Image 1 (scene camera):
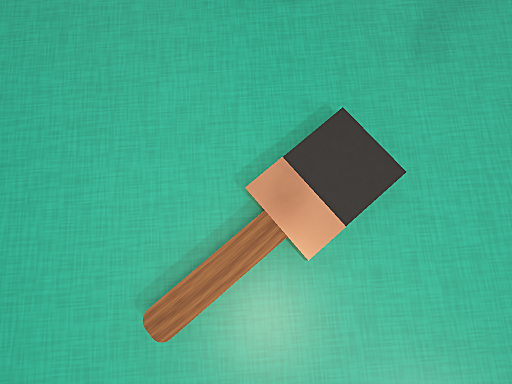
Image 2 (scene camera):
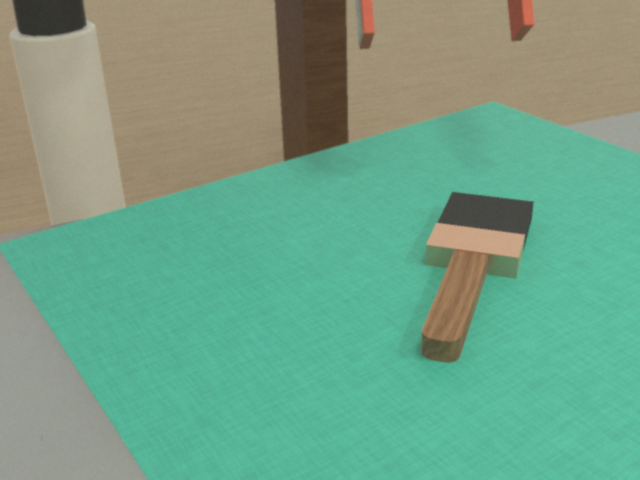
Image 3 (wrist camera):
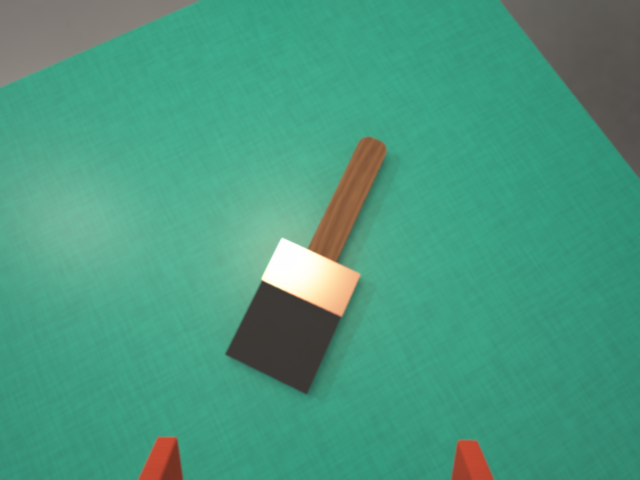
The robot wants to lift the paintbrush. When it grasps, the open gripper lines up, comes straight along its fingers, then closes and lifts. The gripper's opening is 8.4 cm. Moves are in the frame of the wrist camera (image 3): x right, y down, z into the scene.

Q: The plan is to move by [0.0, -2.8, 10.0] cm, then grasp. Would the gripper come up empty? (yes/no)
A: yes

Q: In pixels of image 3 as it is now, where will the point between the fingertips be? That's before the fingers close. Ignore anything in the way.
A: [318, 319]

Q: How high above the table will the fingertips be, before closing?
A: 1.4 cm

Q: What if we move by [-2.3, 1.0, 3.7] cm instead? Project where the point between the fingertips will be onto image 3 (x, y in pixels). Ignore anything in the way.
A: [260, 443]

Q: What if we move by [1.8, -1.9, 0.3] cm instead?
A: [375, 402]

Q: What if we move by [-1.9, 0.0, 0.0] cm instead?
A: [255, 468]

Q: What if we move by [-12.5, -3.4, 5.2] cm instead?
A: [29, 325]

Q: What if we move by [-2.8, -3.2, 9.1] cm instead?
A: [265, 315]
